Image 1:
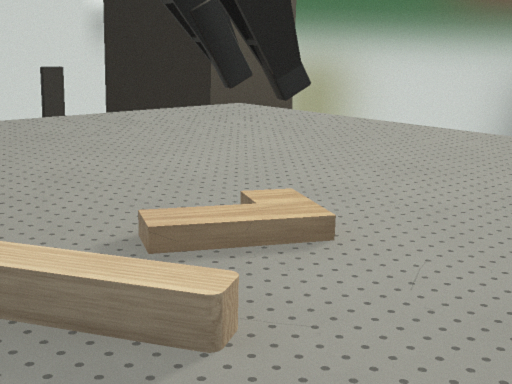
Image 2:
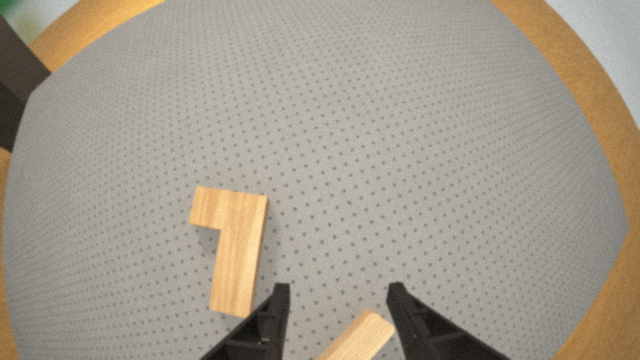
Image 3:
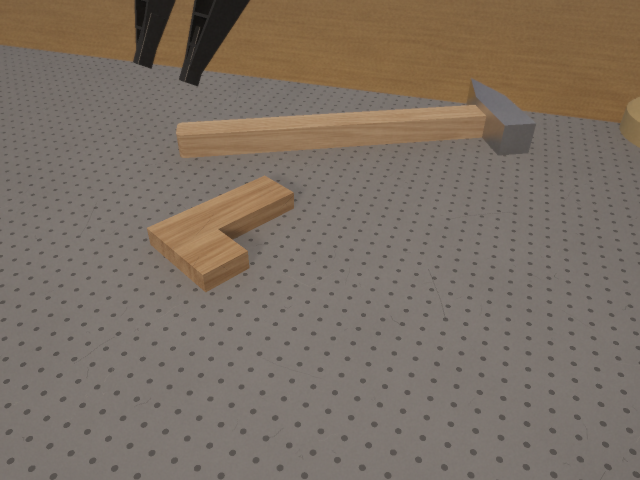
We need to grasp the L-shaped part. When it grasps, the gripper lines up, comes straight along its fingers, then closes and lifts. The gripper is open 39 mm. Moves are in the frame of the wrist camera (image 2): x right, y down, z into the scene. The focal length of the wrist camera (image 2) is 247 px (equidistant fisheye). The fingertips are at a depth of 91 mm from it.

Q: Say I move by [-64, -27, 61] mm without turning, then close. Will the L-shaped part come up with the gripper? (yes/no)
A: no
